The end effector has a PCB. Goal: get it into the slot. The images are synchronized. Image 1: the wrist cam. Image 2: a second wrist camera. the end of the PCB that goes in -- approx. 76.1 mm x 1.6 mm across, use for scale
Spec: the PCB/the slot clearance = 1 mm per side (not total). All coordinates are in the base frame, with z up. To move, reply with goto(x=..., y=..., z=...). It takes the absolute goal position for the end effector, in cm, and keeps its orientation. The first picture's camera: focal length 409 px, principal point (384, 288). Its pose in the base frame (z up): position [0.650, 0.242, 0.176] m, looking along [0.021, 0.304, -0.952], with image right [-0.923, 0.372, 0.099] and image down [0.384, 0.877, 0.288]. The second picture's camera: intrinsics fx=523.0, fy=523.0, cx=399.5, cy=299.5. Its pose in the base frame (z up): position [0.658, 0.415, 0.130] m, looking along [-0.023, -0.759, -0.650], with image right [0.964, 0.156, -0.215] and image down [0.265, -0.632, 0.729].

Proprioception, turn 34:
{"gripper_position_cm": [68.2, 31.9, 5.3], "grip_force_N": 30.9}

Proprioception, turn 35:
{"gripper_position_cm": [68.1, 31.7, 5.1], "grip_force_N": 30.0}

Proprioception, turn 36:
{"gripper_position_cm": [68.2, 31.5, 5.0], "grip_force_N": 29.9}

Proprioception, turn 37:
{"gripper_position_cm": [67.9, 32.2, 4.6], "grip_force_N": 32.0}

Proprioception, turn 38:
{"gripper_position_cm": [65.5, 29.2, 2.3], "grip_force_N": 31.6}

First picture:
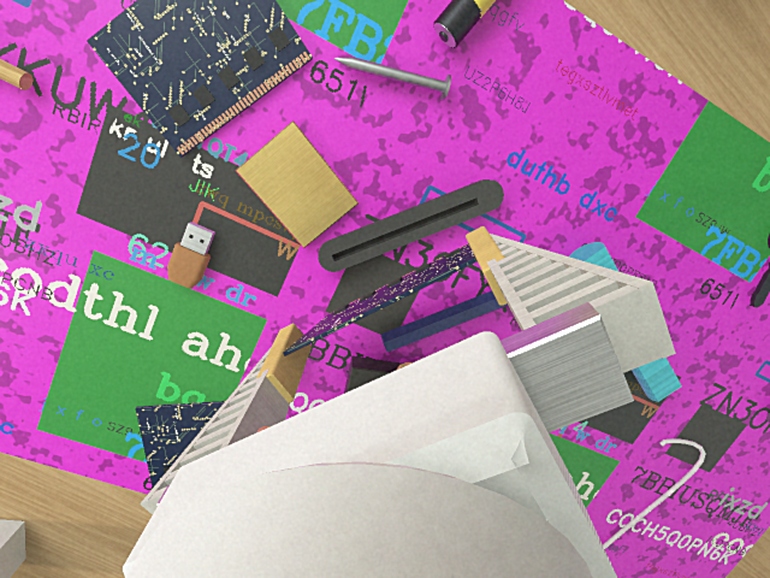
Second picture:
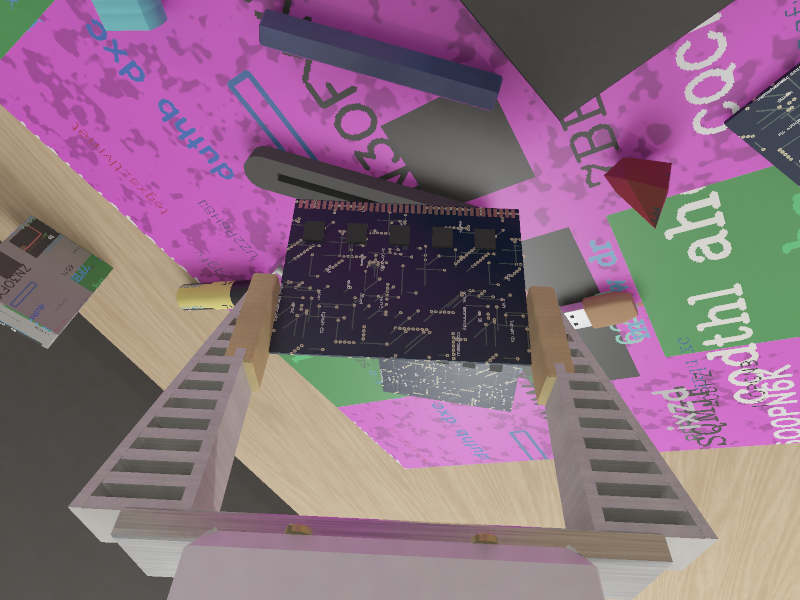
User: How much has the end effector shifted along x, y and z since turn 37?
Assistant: [-2.4, -3.0, -2.3]
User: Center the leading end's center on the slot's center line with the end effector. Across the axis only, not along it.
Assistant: goto(x=64.1, y=27.4, z=2.3)
